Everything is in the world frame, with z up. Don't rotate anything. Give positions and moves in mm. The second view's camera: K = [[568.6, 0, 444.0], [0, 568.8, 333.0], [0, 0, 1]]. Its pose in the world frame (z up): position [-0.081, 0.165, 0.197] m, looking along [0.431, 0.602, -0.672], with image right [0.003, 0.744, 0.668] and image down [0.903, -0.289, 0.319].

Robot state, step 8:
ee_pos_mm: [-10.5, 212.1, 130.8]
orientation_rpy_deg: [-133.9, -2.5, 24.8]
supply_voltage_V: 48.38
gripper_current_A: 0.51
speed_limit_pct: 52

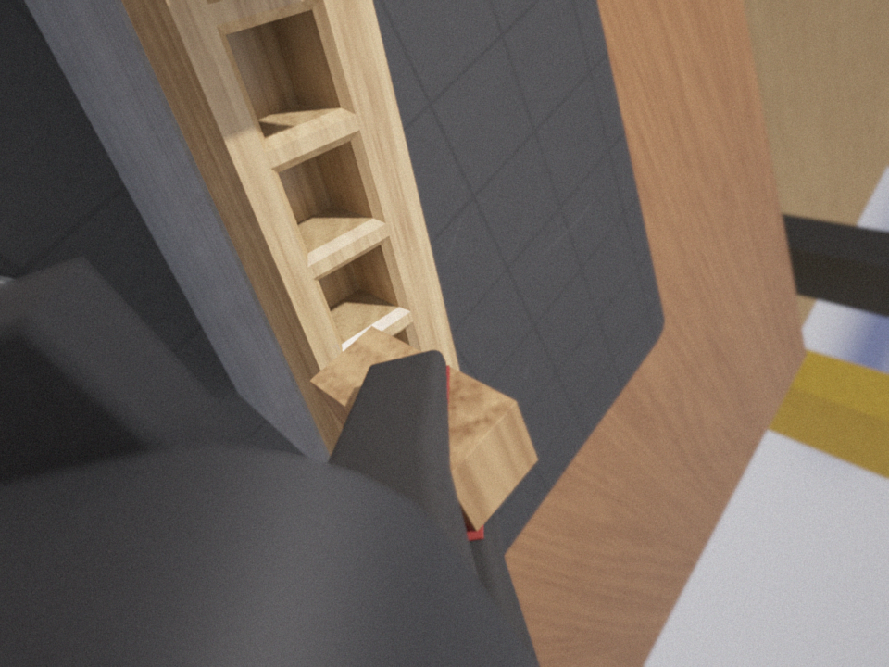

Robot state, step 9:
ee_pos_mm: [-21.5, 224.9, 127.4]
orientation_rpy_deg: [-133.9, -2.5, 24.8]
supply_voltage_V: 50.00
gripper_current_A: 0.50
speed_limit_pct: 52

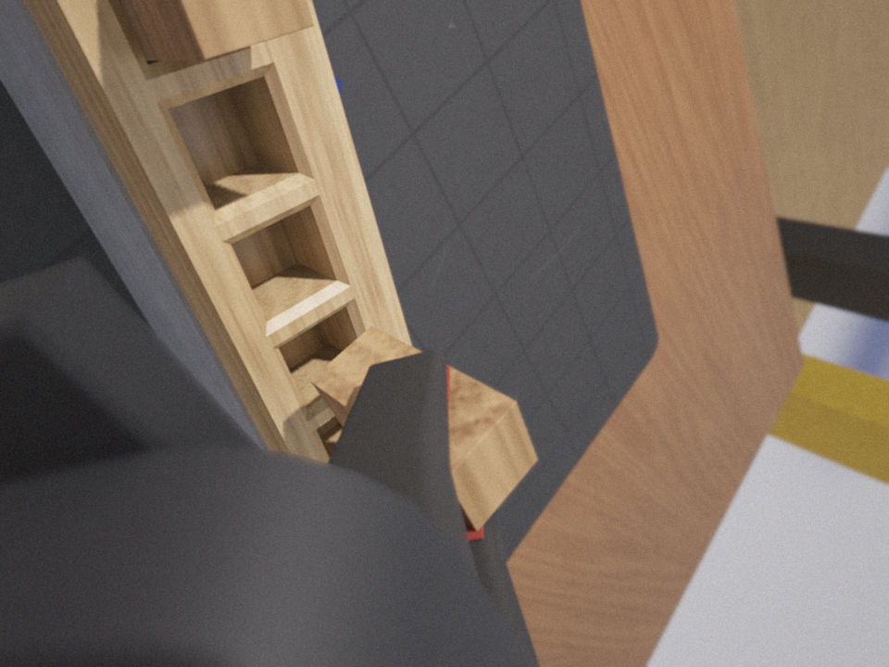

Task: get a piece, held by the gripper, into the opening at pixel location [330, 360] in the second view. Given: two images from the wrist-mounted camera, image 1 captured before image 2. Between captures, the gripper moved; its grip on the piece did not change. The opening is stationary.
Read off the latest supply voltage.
50.00 V
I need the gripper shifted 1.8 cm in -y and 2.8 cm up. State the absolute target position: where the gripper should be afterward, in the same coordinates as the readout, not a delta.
[-21.5, 206.9, 155.4]
